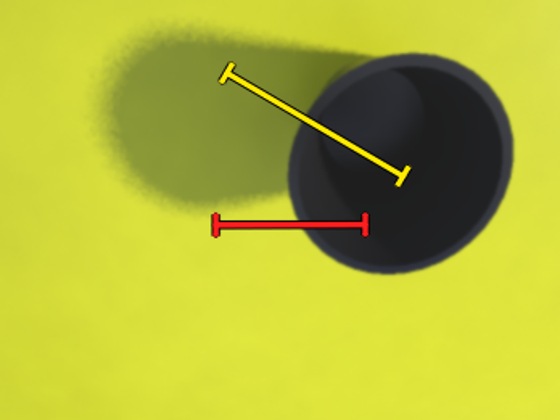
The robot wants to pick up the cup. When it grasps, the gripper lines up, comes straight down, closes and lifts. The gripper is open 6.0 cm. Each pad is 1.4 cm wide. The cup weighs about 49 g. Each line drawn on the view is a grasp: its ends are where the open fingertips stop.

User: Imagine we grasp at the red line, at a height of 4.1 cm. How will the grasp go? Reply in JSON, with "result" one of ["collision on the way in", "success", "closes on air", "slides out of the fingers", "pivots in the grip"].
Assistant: {"result": "collision on the way in"}
